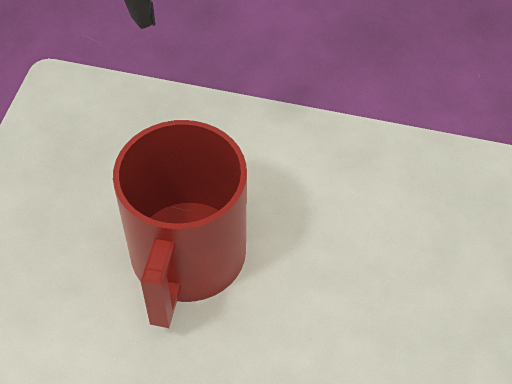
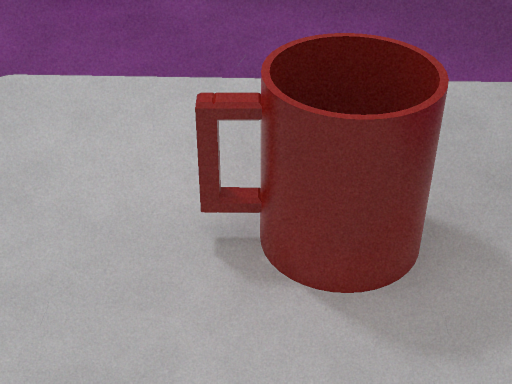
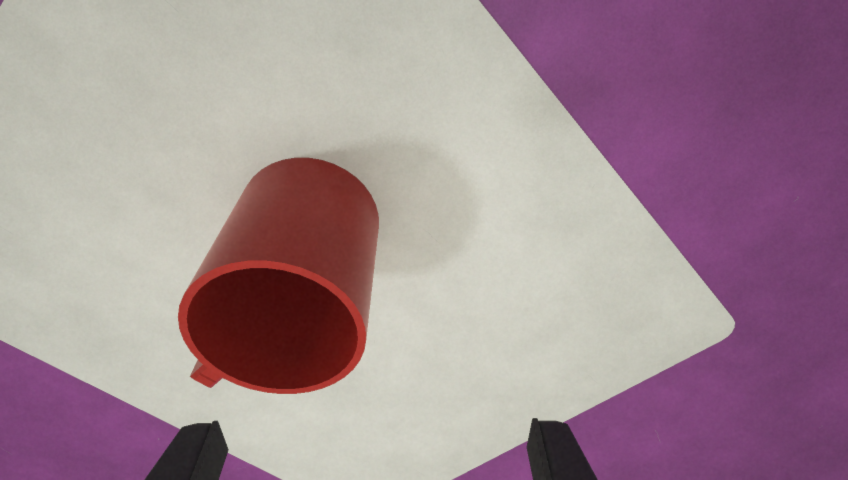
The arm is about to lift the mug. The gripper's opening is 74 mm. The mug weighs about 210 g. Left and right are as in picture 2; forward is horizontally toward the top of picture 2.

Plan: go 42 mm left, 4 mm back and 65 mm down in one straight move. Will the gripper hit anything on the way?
No
